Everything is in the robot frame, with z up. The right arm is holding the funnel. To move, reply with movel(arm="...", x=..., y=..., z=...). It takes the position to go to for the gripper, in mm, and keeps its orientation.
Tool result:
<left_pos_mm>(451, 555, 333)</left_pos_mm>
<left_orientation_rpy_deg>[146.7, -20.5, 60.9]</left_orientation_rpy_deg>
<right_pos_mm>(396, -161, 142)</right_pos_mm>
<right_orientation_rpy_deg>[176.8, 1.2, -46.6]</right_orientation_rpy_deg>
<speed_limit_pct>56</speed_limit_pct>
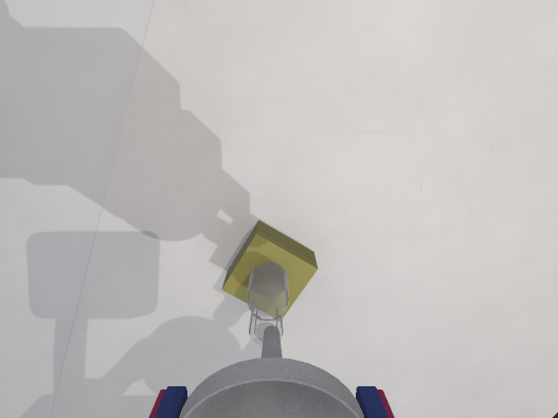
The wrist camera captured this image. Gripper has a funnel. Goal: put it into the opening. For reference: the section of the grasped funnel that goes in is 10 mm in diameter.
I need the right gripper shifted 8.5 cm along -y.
movel(arm="right", x=396, y=-246, z=142)
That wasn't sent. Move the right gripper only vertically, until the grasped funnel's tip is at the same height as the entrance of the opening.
movel(arm="right", x=396, y=-161, z=142)
